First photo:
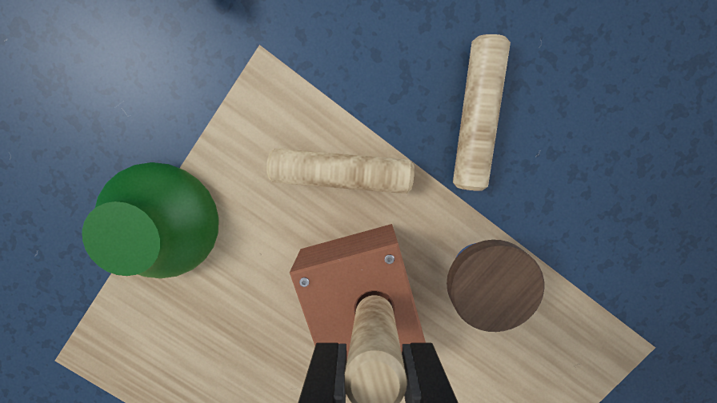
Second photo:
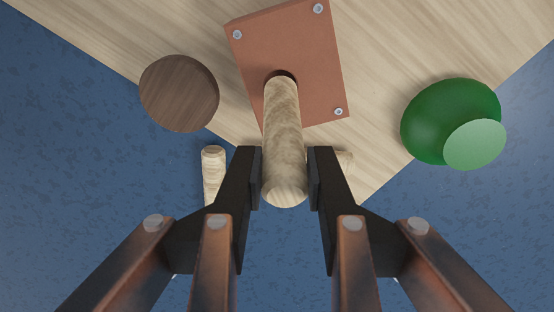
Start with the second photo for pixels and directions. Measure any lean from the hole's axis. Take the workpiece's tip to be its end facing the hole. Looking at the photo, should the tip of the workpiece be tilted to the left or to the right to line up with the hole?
To the right.
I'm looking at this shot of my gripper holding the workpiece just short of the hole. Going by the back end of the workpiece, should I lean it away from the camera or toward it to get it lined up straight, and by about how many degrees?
Toward the camera, 14°
